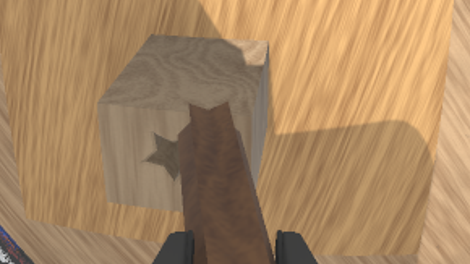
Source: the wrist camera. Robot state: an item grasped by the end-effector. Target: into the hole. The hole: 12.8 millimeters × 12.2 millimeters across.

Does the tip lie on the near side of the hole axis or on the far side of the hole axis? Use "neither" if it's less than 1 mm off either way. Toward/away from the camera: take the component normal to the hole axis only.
Near side
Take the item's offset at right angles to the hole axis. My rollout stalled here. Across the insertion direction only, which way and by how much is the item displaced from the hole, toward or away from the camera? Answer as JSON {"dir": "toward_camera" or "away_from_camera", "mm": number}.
{"dir": "toward_camera", "mm": 14}
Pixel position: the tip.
(208, 125)
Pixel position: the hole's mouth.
(172, 157)
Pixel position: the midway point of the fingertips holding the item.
(235, 239)
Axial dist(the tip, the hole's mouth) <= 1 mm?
No
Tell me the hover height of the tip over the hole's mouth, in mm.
5 mm
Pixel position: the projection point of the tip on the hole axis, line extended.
(167, 169)
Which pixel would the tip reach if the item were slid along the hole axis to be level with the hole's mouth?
(212, 114)
